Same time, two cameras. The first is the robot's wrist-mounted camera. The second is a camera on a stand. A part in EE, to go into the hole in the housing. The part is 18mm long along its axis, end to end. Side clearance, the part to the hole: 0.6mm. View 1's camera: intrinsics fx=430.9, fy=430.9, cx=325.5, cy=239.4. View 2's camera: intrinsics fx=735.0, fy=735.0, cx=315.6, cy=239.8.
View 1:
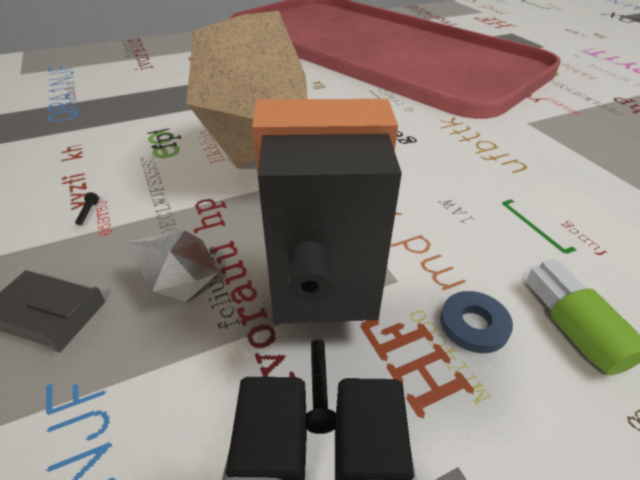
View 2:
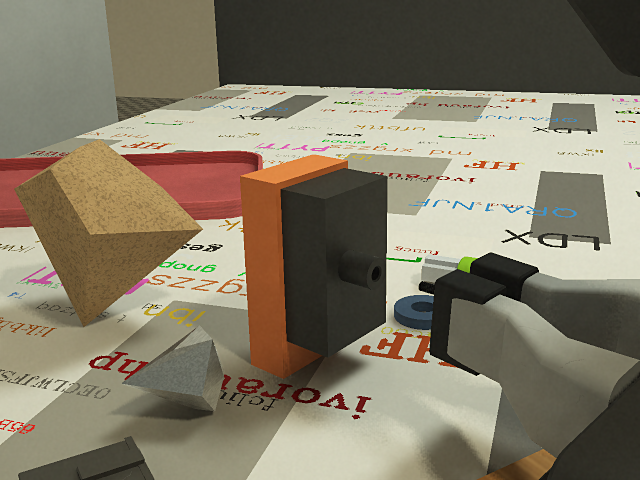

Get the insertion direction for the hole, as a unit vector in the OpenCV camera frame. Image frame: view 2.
[-0.76, -0.21, 0.62]

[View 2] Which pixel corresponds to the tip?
[421, 285]

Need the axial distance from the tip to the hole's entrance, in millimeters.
14.9 mm

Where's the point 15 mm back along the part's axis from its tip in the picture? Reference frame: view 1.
[320, 413]

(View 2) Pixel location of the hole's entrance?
[376, 273]

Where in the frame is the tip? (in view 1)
[317, 343]

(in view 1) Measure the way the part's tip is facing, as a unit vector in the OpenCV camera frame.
[-0.05, -0.67, 0.74]

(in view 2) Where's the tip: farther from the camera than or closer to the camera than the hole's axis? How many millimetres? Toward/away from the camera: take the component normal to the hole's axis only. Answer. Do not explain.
Farther, 1.3 mm

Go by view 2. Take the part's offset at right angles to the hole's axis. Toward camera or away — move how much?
1.3 mm toward the camera.

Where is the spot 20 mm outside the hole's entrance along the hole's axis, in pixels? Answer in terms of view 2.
[434, 290]

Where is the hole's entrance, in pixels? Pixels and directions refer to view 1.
[309, 288]

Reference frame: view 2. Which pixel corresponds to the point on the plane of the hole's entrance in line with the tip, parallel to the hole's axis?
[379, 273]

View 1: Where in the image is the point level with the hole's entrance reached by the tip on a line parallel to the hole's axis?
[315, 288]

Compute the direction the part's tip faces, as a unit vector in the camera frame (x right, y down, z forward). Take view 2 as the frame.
[-0.76, -0.21, 0.62]

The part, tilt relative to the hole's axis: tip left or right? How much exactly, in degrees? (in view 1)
Right, 0.2°
